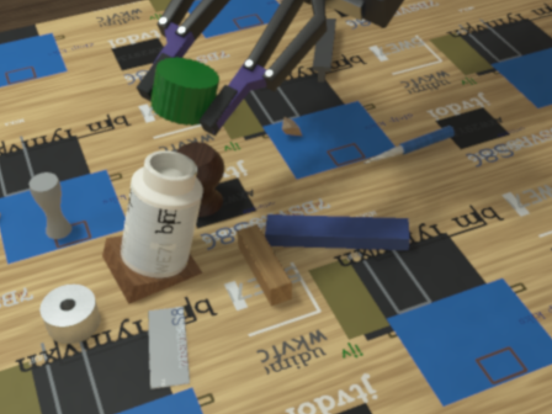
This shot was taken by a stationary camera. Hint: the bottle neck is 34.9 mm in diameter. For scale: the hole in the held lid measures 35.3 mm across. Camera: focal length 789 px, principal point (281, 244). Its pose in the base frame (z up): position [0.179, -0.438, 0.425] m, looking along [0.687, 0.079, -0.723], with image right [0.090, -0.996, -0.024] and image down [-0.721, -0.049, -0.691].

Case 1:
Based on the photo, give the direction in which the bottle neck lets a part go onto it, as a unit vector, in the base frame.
[-0.17, 0.25, -0.95]
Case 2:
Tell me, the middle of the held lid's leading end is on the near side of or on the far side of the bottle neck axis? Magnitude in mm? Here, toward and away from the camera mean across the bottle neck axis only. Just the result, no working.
0.0 mm
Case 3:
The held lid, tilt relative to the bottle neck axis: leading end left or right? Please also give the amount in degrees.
0.0 degrees
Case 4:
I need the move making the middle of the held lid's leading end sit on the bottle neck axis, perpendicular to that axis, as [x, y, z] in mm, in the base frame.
[0.0, 0.0, 0.0]
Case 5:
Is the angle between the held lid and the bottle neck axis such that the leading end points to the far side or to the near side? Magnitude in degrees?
0.0 degrees
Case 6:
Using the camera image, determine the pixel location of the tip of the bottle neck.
(171, 164)
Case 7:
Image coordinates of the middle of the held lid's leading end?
(181, 109)
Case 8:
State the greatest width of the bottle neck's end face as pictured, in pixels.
51 px
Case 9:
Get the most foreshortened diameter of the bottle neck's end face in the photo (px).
27 px
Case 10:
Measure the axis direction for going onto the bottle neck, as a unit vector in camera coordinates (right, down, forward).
[-0.24, 0.77, 0.59]
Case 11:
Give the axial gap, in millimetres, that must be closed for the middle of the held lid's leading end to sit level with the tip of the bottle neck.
42.5 mm
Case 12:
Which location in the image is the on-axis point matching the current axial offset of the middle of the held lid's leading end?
(181, 109)
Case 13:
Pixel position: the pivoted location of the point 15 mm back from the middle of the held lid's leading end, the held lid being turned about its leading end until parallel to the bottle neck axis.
(185, 88)
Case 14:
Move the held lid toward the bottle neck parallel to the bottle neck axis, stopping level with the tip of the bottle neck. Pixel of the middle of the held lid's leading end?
(171, 164)
